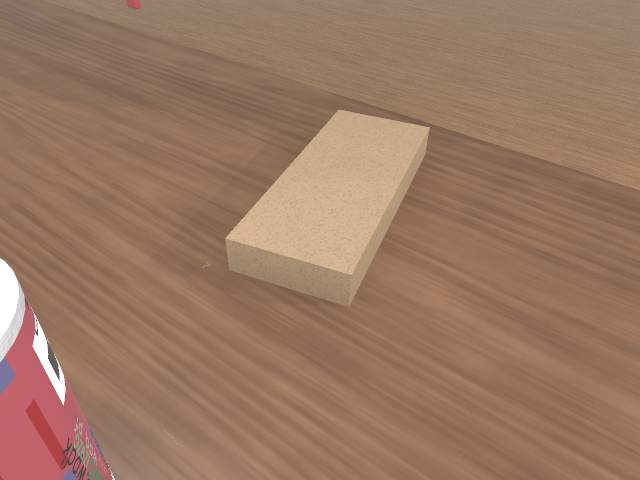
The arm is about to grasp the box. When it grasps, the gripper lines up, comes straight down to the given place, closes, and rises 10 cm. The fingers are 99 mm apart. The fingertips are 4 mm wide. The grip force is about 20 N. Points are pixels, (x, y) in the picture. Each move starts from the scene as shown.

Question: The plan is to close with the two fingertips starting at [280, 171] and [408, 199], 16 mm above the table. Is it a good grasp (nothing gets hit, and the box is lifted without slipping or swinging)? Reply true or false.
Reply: true

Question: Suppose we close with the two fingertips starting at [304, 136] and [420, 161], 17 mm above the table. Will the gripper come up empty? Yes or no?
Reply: No

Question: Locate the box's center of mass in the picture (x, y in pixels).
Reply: [342, 189]

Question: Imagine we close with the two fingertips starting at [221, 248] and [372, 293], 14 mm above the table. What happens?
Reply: It's held firmly, and lifts cleanly.

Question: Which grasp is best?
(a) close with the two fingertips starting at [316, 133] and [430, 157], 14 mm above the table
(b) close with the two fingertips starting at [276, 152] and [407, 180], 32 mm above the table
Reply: (a)

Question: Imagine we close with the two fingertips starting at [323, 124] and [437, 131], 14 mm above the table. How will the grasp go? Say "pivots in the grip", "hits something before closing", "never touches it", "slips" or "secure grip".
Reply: slips
